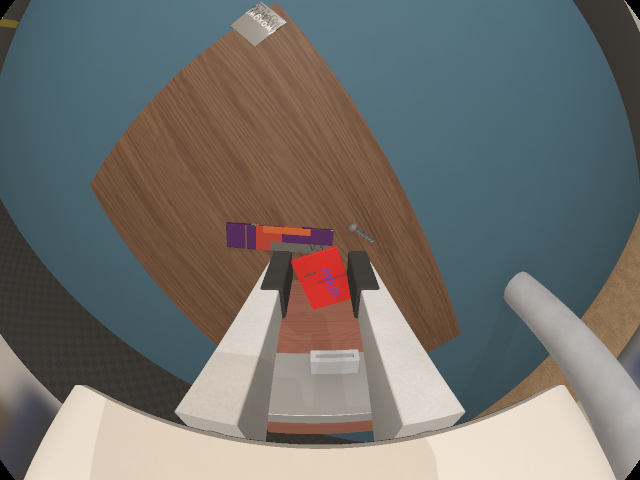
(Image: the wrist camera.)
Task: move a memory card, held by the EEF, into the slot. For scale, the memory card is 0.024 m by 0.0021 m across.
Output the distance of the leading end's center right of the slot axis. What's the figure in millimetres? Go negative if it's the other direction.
-2.2

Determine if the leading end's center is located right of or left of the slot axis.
Left

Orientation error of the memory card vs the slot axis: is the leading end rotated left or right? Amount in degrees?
20 deg right

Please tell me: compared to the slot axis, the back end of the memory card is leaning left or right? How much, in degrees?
20 deg left

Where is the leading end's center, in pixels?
[333, 302]

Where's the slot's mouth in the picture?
[334, 355]

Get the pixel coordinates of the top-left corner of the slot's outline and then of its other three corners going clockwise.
[315, 354], [353, 353], [354, 356], [315, 358]

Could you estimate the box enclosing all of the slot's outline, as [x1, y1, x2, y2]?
[315, 353, 354, 358]

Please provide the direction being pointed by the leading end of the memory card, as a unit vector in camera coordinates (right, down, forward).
[0.34, 0.87, 0.35]

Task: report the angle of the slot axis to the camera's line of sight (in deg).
40

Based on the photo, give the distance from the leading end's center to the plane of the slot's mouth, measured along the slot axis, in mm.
44.9

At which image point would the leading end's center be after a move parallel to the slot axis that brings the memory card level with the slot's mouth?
[331, 355]
